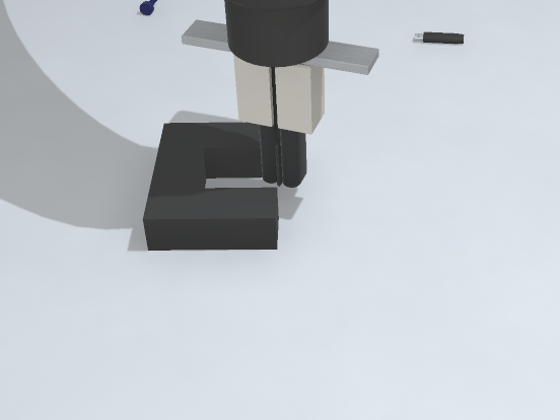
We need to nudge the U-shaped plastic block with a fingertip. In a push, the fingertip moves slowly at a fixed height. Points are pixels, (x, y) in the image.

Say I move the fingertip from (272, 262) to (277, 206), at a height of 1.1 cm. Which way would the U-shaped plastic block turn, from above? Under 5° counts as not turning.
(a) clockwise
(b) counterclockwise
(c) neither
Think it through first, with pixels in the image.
In the image, it goes mostly up.
The center of mass is at (209, 182).
The push's line passes right of the center of mass.
Pushing up, right of the center of mass, turns it counterclockwise.
Answer: b
